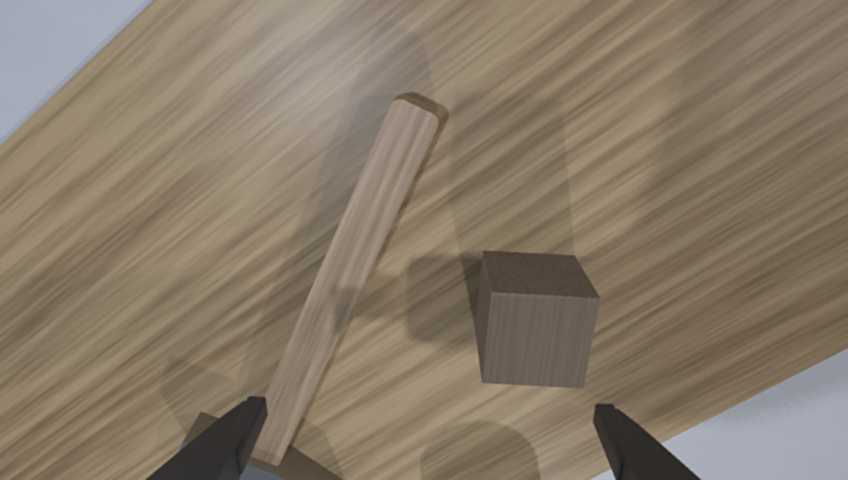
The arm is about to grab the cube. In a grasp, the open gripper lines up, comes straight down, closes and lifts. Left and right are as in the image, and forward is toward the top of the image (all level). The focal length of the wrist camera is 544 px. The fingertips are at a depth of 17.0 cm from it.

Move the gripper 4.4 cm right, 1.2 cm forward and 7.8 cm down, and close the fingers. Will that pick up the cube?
Yes

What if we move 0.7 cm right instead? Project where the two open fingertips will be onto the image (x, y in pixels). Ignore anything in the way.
[290, 406] and [616, 413]

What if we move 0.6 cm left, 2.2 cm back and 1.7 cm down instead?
[271, 424] and [556, 431]

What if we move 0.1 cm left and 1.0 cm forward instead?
[261, 379] and [594, 386]

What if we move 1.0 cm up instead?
[258, 427] and [602, 434]

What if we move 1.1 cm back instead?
[271, 435] and [589, 442]

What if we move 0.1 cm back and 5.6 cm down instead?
[307, 318] and [555, 322]

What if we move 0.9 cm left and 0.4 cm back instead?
[241, 417] and [563, 423]
